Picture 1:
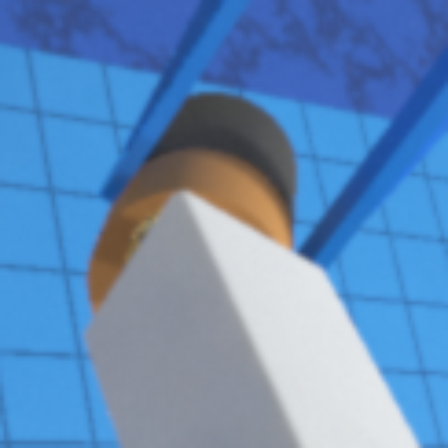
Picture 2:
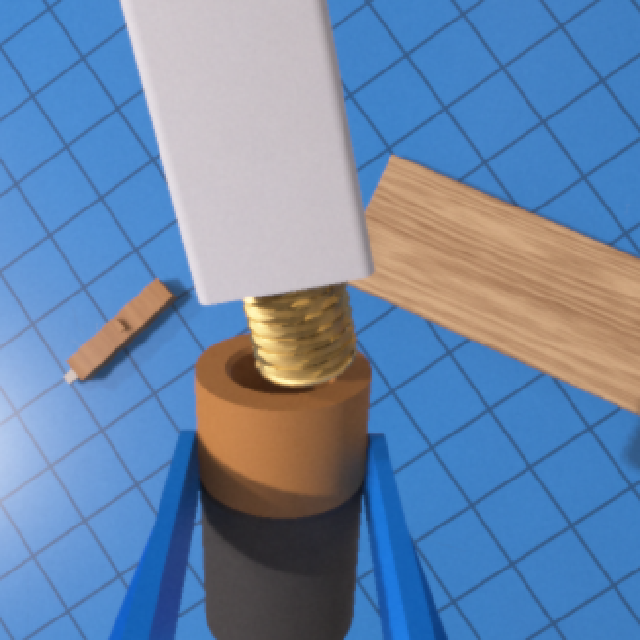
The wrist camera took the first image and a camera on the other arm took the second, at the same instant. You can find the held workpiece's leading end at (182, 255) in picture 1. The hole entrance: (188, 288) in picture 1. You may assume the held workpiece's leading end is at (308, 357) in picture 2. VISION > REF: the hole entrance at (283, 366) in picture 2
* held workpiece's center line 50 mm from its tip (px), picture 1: (256, 422)
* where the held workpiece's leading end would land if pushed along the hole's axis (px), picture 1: (185, 244)

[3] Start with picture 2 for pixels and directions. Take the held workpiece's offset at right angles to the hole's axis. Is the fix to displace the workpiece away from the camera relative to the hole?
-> Yes

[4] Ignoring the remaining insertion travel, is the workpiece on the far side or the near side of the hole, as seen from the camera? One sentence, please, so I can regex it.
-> It is on the near side.
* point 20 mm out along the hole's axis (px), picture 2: (284, 248)
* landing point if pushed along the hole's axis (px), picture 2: (307, 382)
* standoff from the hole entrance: 4.3 mm

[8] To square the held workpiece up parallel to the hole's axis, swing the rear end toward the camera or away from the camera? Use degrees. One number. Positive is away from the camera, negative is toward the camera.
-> 8.2

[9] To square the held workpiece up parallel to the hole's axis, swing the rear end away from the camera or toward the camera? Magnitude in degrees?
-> away, 8.2 degrees

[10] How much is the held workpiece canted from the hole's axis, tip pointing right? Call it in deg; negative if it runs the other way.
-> 11.7

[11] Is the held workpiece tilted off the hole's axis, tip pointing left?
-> no
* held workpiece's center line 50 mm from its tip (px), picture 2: (233, 12)
